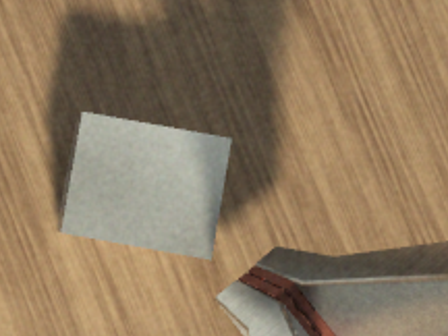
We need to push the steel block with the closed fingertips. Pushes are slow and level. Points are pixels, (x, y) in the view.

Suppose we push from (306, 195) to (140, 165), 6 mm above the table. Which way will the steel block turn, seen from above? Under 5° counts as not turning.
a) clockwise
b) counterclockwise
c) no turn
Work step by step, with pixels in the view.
In the view, it goes mostly left.
The center of mass is at (138, 187).
The push's line passes above the center of mass.
Pushing left, above the center of mass, turns it counterclockwise.
Answer: b
